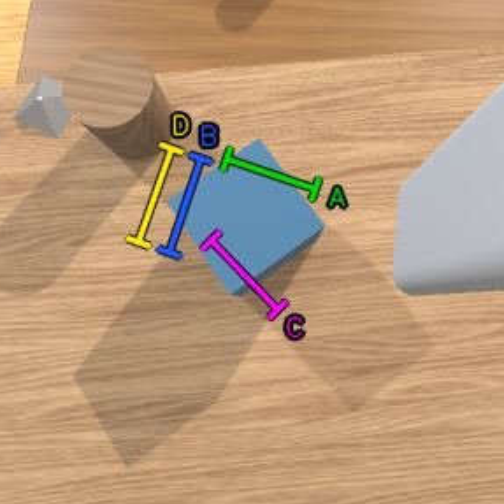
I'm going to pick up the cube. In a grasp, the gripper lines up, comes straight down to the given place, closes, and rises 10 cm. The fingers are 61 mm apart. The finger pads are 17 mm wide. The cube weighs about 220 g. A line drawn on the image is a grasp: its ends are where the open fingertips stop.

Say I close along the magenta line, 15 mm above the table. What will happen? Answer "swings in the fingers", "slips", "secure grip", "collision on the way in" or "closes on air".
collision on the way in
